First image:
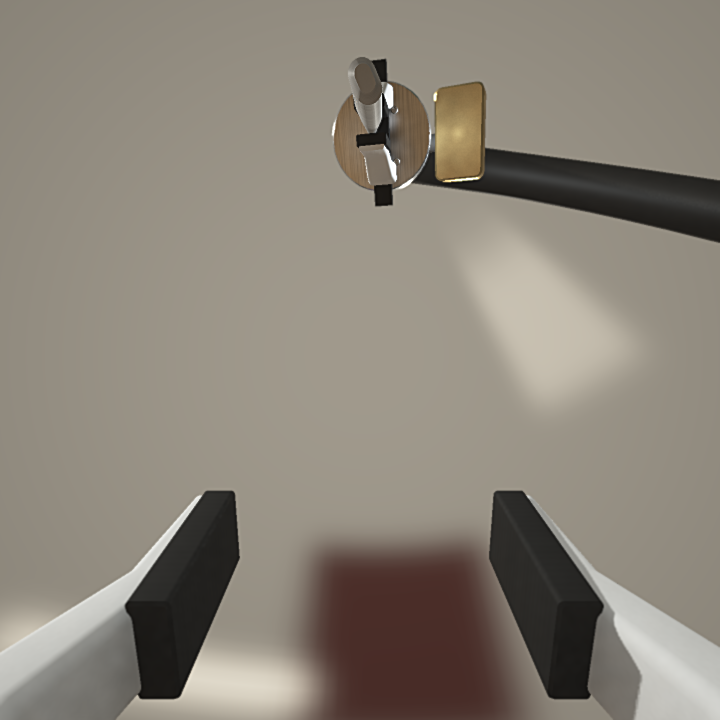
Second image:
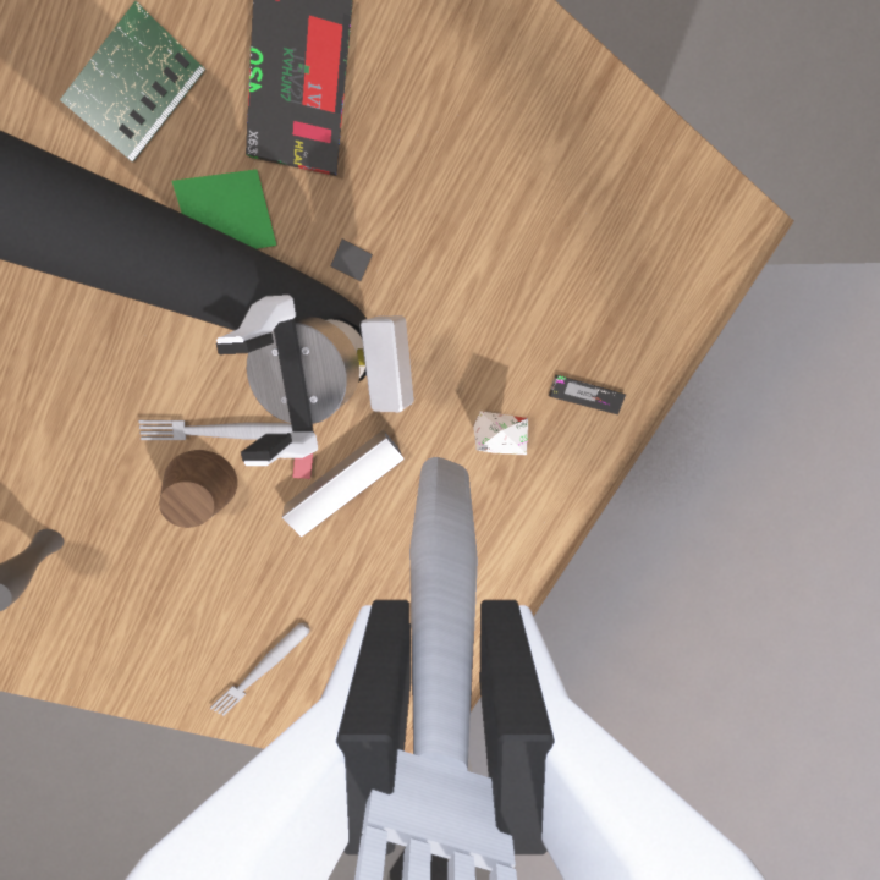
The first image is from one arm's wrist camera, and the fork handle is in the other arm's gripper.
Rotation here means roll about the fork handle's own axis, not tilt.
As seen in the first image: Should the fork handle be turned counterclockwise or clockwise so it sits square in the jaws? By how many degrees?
22° clockwise
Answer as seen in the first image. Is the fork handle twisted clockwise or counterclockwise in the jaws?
counterclockwise
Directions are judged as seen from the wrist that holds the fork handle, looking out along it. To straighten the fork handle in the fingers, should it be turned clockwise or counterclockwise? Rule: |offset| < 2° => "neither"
counterclockwise
